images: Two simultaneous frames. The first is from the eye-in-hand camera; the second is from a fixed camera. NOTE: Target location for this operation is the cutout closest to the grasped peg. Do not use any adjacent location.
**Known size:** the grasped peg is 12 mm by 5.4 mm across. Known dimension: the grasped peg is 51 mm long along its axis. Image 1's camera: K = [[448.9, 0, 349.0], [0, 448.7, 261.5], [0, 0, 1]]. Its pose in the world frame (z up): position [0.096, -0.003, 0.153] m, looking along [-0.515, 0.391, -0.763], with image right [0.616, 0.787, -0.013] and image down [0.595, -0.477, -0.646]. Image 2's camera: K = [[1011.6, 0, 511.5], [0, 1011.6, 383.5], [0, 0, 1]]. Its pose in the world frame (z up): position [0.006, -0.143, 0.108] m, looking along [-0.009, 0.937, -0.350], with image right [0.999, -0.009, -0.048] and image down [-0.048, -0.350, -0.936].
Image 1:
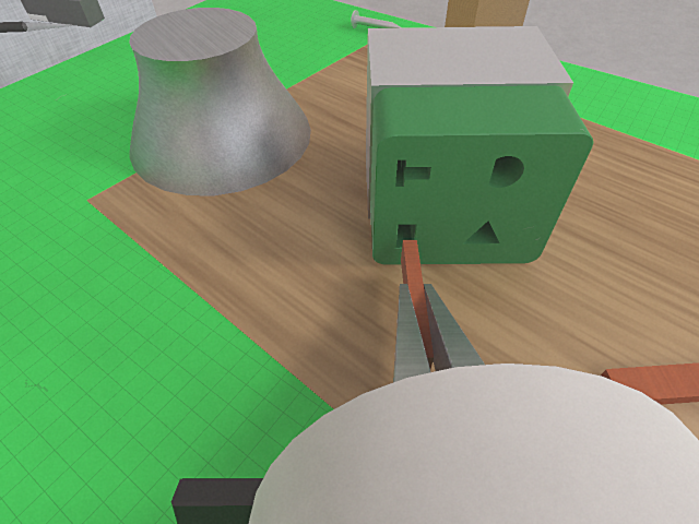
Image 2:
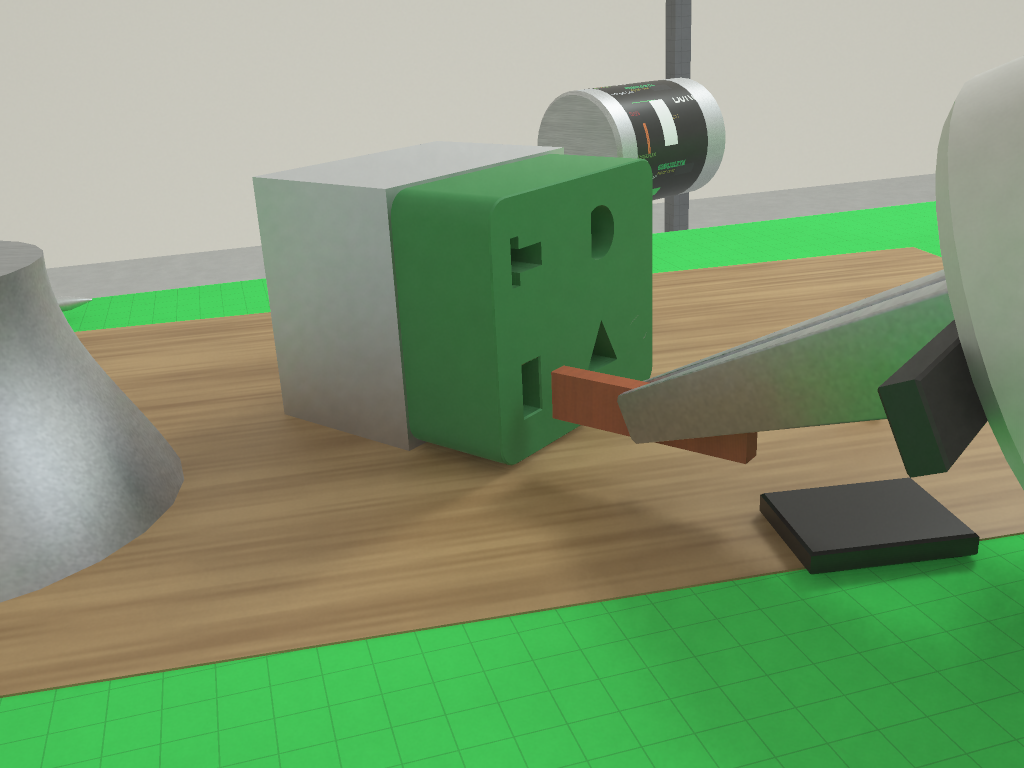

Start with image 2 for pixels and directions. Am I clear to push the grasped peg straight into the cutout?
Yes. It's lined up and straight, so guide it straight in.
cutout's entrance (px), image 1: (405, 237)
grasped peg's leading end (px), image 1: (408, 250)
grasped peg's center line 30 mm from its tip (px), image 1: (416, 313)
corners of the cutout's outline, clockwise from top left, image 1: (398, 225), (416, 225), (412, 248), (396, 248)
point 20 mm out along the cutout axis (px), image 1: (410, 275)
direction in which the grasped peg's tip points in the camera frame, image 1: [-0.01, -0.76, 0.65]
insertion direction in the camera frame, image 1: [0.00, -0.76, 0.65]
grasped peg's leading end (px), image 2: (558, 391)
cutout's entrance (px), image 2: (532, 387)
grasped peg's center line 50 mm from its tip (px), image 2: (749, 433)
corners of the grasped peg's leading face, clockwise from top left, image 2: (551, 372), (563, 365), (565, 411), (552, 418)
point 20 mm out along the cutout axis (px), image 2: (600, 402)
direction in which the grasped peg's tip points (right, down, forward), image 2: [-0.80, -0.18, 0.58]
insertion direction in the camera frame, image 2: [-0.79, -0.18, 0.58]
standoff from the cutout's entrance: 0.0076 m
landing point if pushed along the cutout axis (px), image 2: (533, 386)
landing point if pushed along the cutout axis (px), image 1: (406, 236)
